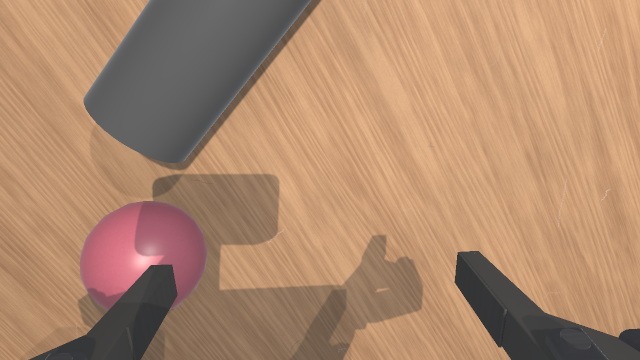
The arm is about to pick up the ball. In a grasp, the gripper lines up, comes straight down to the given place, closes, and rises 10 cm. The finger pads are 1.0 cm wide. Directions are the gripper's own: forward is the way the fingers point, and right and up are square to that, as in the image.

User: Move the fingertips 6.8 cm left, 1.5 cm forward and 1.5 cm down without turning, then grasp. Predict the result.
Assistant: The fingers miss it, and close on air.

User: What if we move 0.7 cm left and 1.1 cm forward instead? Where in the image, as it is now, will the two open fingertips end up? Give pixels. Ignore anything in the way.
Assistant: (164, 261) and (419, 250)
